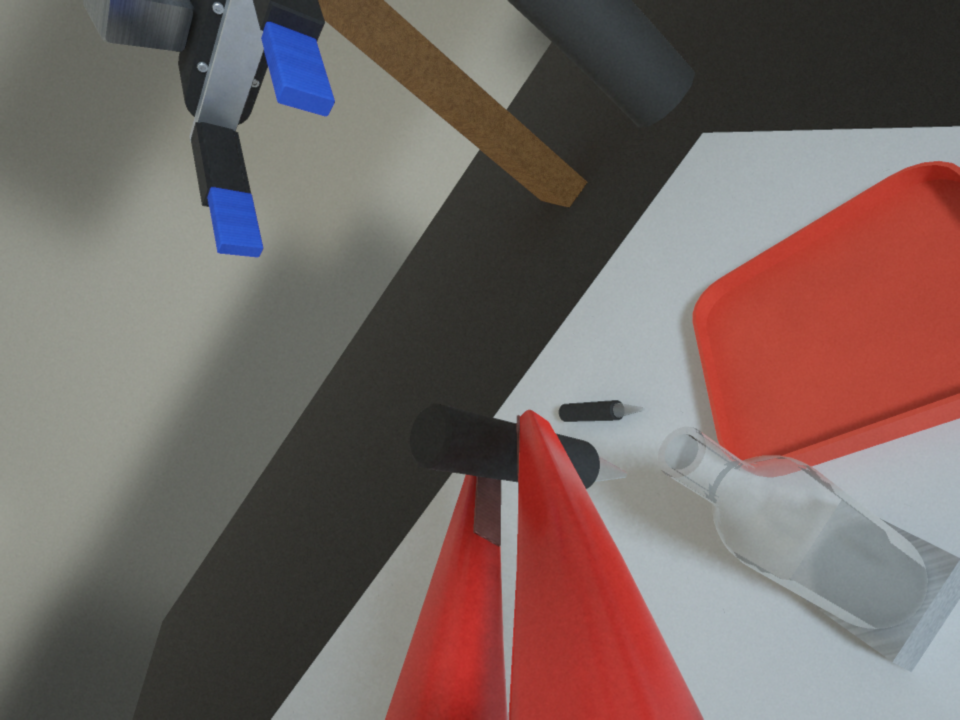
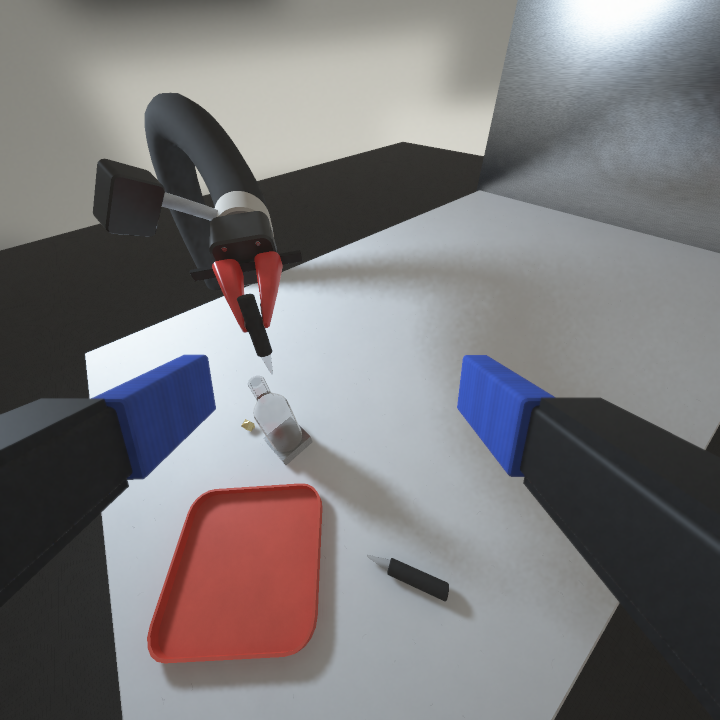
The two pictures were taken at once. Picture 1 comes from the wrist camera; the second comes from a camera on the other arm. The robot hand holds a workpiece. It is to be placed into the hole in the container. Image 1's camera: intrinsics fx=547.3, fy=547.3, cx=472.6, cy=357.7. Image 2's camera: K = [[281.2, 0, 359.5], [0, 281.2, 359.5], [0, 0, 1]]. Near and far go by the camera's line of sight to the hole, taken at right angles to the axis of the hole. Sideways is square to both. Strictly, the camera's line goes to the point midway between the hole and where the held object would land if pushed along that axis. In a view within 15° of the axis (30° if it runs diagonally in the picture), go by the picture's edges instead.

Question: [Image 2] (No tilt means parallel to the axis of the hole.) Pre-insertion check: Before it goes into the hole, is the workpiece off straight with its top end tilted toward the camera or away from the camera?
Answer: Its top end is tilted 18° away from the camera.
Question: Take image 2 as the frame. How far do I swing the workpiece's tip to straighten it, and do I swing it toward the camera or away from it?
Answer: 18°, away from the camera
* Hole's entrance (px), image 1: (681, 451)
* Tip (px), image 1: (624, 474)
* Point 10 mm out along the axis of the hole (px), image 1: (660, 438)
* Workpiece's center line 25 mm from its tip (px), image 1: (576, 464)
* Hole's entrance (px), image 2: (256, 381)
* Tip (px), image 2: (272, 373)
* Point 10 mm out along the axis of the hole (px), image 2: (252, 375)
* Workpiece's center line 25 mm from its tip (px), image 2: (264, 352)
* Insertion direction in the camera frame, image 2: [0.07, 0.67, 0.74]
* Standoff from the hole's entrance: 5.8 mm
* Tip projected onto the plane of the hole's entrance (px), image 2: (273, 377)
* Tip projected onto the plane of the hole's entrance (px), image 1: (636, 481)
